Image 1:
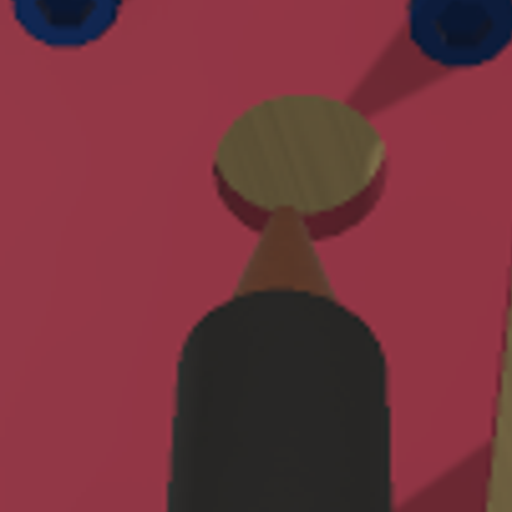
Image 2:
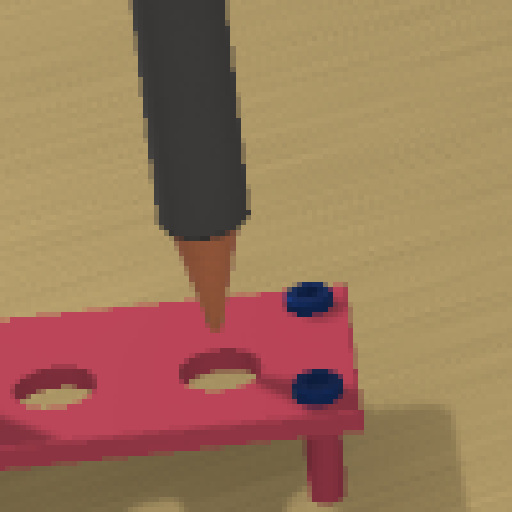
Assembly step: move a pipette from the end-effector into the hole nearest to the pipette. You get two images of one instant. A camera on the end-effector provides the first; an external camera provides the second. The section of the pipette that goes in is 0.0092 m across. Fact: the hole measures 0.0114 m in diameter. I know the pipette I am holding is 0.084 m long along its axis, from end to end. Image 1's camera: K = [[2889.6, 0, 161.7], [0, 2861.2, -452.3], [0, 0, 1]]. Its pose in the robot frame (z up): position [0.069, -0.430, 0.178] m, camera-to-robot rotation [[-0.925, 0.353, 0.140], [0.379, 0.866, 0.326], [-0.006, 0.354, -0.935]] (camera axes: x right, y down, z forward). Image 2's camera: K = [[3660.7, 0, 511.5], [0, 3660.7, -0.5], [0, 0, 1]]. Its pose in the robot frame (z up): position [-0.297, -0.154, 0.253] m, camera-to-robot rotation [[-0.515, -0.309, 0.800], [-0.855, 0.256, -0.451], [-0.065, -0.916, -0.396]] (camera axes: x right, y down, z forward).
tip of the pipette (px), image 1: (285, 217)
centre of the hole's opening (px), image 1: (300, 169)
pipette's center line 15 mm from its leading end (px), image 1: (282, 361)
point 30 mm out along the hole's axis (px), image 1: (321, 465)
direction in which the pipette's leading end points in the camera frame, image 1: [0.05, -0.36, 0.93]
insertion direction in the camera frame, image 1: [0.01, -0.35, 0.94]
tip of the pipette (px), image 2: (216, 328)
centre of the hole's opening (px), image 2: (220, 369)
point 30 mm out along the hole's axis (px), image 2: (198, 169)
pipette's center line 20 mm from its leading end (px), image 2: (200, 192)
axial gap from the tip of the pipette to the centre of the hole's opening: 5.6 mm
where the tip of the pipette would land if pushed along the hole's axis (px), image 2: (220, 365)
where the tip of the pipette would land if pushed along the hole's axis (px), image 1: (283, 168)

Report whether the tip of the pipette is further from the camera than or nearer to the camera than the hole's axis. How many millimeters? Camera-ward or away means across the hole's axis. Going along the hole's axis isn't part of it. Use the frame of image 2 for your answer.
1.2 mm further

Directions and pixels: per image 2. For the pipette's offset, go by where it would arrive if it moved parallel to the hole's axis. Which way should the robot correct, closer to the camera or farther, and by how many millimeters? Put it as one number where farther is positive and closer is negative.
-1.2 mm

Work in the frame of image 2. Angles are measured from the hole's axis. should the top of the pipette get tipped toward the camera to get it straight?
yes

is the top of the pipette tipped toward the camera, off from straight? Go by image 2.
no

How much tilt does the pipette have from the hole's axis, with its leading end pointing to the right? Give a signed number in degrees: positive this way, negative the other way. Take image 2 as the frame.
0.2

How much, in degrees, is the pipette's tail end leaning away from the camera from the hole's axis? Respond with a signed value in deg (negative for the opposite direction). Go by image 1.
0.0
